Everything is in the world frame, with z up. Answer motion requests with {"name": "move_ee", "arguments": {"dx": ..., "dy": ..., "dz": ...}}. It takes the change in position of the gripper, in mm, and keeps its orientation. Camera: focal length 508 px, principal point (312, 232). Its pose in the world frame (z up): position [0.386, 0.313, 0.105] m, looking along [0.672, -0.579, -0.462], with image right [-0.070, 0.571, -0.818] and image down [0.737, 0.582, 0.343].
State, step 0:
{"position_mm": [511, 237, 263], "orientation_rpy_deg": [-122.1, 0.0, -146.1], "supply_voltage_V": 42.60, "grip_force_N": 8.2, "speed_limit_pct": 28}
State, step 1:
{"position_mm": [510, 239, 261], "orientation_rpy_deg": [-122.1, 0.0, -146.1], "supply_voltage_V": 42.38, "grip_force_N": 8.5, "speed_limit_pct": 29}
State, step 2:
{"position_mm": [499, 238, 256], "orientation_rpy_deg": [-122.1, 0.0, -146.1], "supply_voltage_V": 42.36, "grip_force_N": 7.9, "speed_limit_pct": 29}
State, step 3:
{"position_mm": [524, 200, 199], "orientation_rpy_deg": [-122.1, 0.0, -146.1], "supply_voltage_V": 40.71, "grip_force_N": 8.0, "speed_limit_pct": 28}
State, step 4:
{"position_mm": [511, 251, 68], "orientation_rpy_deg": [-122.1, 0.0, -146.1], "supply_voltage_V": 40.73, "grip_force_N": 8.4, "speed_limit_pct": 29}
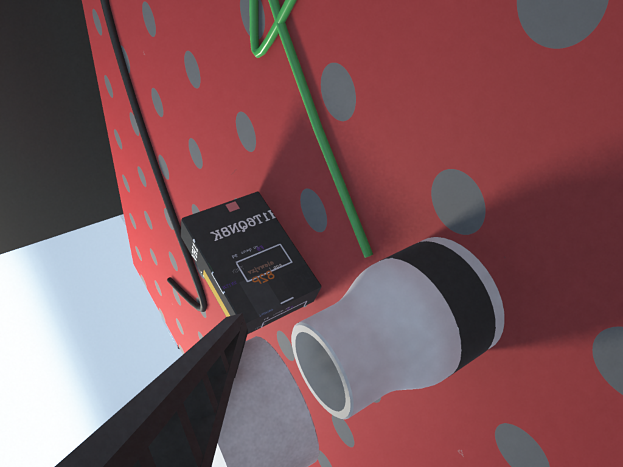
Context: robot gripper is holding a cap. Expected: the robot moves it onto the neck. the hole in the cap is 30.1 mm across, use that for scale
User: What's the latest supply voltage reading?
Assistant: 40.73 V
